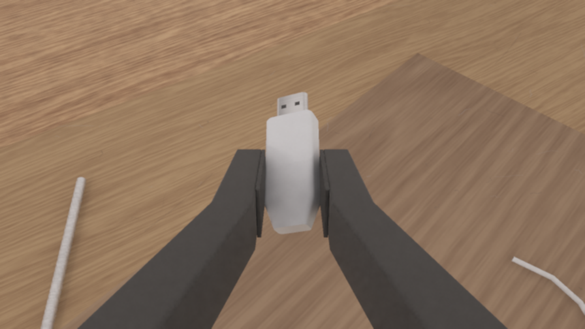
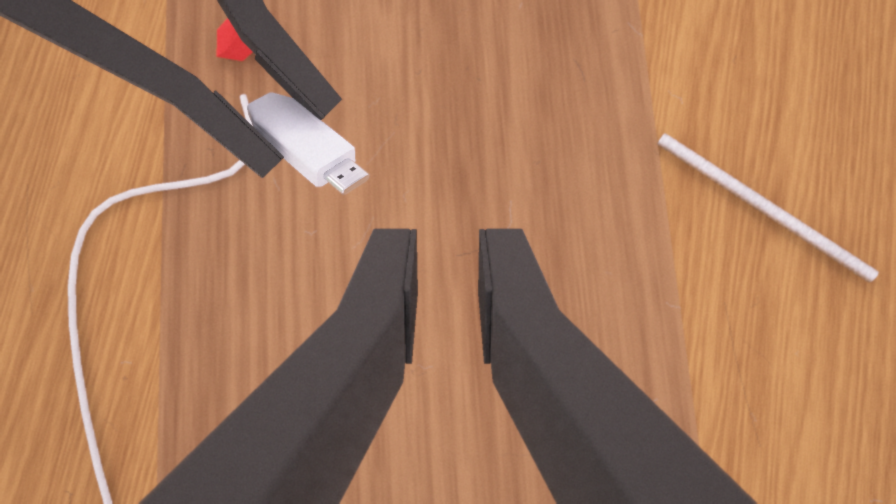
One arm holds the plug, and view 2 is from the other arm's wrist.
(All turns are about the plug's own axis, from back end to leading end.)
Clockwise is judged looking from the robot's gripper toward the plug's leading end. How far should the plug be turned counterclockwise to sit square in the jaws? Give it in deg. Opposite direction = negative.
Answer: -22

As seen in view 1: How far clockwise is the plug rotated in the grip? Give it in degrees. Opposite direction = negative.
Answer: -22

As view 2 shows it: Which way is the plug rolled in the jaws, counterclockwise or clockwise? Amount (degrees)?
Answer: Clockwise, 22°

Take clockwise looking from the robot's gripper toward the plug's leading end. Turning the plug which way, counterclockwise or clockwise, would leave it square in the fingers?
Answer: Clockwise
